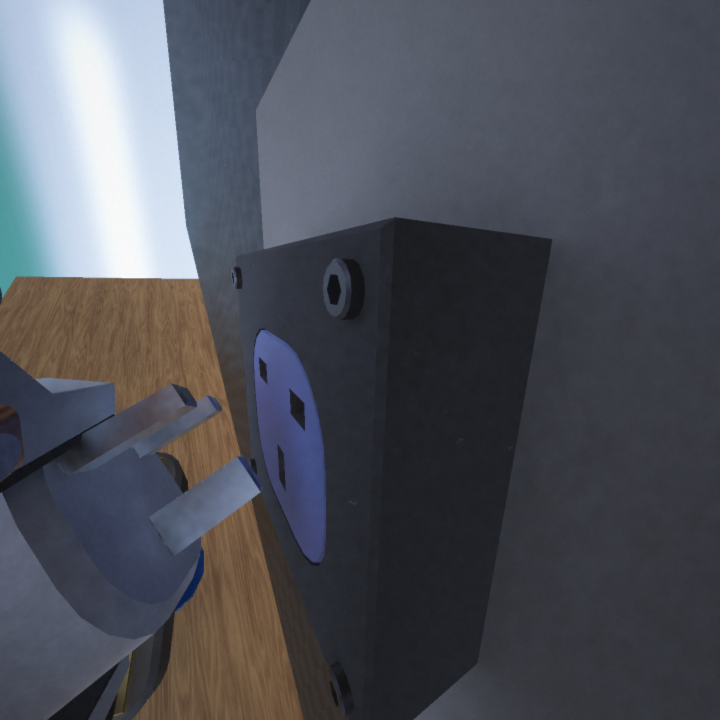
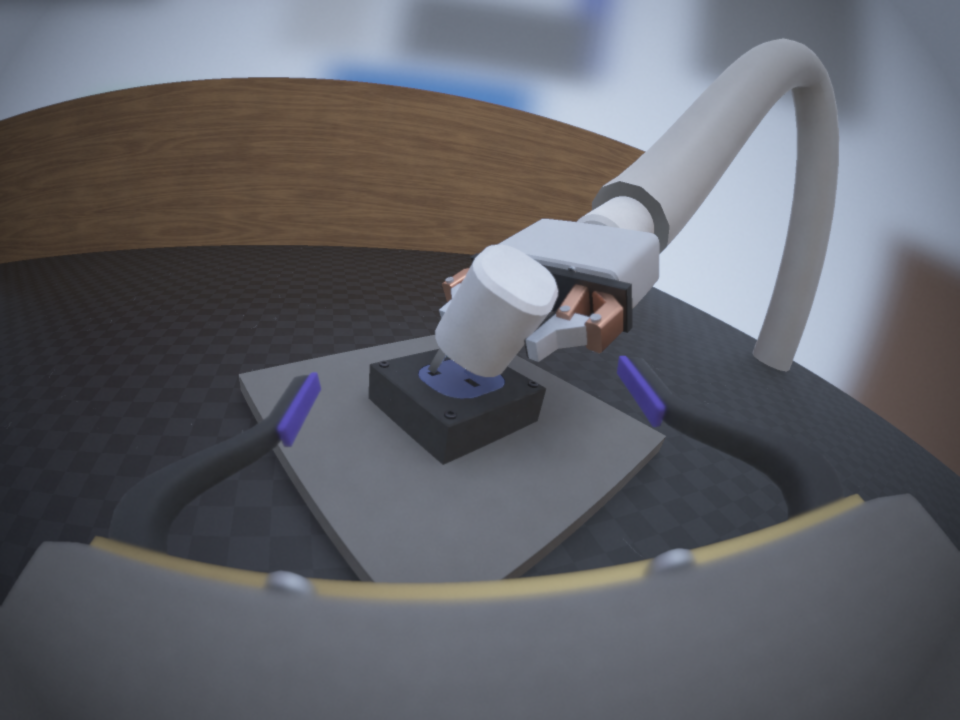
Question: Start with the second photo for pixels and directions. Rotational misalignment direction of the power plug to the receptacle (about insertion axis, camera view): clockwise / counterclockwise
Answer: counterclockwise
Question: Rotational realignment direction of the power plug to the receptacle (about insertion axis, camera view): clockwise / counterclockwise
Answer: clockwise
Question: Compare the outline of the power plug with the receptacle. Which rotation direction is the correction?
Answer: Clockwise
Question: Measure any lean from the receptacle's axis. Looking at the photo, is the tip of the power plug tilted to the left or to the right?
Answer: To the left.
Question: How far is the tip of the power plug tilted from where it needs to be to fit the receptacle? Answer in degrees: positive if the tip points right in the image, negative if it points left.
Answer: -18°
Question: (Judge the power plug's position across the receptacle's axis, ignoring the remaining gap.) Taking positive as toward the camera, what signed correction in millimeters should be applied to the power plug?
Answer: -5.6 mm
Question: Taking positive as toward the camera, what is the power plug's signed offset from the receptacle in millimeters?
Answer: +5.6 mm
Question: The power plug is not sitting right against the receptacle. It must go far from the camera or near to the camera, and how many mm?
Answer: Far from the camera, by 5.6 mm.
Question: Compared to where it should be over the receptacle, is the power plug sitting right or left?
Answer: left
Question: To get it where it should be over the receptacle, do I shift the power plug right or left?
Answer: right
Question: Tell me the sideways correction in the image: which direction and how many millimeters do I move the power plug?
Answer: Right, 2.6 mm
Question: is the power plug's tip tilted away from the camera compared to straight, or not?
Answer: yes
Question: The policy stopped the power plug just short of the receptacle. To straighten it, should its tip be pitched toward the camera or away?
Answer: Its tip should be pitched toward the camera.
